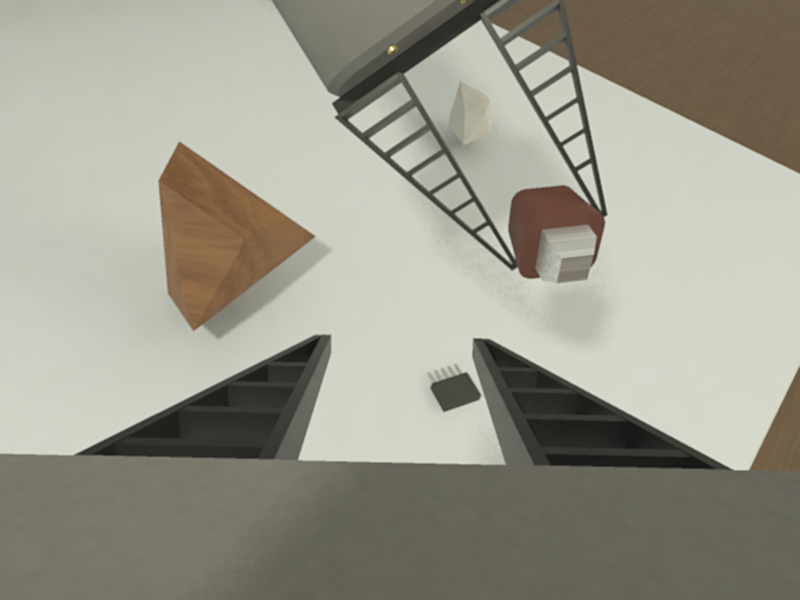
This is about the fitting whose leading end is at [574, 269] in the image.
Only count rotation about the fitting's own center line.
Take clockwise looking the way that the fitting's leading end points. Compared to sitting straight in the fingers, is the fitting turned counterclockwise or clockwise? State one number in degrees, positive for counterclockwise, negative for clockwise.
+31.9
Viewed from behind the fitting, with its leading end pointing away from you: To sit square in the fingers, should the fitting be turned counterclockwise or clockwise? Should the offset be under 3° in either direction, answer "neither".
Clockwise
